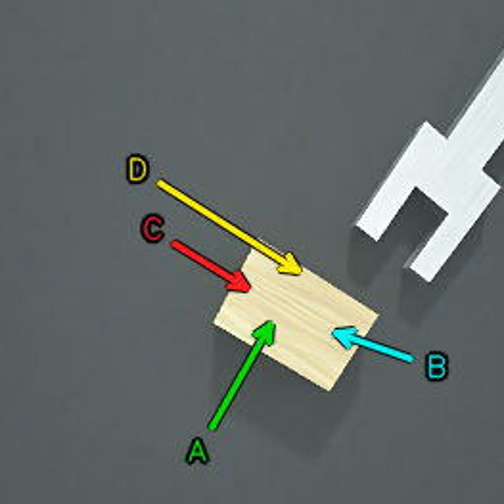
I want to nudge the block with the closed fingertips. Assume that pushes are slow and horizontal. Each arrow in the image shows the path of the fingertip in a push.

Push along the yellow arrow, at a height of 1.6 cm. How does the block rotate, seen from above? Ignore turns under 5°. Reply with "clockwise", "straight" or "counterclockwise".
clockwise
